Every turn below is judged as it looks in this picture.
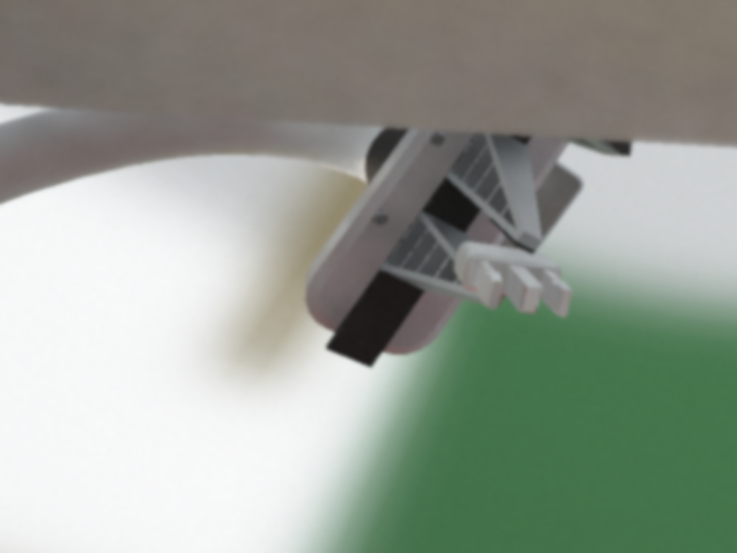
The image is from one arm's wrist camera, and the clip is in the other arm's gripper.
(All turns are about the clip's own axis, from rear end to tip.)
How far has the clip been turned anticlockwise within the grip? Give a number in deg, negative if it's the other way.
+20
